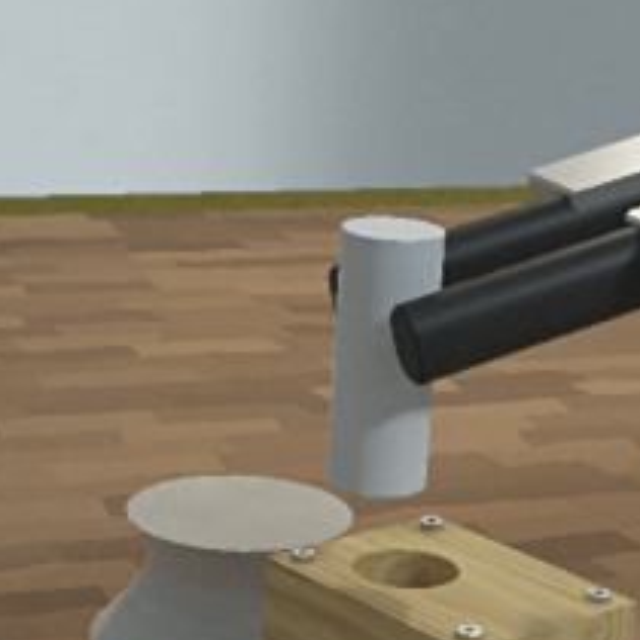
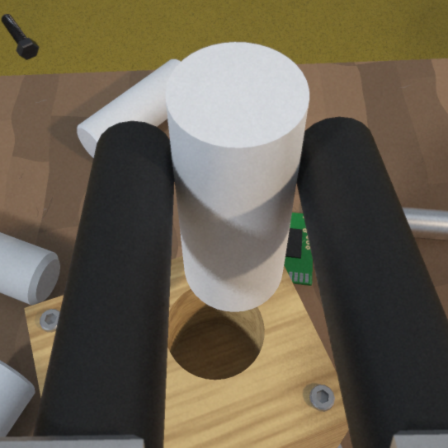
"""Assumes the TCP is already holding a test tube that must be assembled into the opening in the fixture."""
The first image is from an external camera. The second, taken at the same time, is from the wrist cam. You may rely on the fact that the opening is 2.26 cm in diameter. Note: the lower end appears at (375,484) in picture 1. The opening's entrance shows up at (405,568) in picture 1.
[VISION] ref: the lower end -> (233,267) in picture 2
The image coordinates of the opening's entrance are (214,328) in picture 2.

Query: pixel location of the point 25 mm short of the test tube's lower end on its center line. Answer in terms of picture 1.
(383,368)

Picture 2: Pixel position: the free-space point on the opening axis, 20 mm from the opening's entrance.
(214,290)

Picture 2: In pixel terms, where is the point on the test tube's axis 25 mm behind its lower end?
(234,202)

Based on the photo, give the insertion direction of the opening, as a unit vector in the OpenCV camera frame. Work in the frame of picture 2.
[0.02, 0.63, 0.77]

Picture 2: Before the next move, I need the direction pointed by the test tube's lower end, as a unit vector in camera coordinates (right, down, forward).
[0.03, 0.63, 0.77]

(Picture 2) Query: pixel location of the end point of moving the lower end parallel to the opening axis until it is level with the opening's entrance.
(231,302)

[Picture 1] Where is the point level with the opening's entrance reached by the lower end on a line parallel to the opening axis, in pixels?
(369,564)

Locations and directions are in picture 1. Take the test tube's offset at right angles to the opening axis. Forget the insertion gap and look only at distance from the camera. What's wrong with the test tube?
Too far from the camera.

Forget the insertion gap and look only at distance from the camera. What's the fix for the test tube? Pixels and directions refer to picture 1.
Move it toward the camera.

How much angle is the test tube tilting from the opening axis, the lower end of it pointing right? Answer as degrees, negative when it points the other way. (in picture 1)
0

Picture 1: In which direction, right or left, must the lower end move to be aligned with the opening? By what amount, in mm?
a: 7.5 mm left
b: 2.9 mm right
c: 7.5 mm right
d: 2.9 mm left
c

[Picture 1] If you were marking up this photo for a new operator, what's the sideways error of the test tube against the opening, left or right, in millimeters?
Left, 7.5 mm
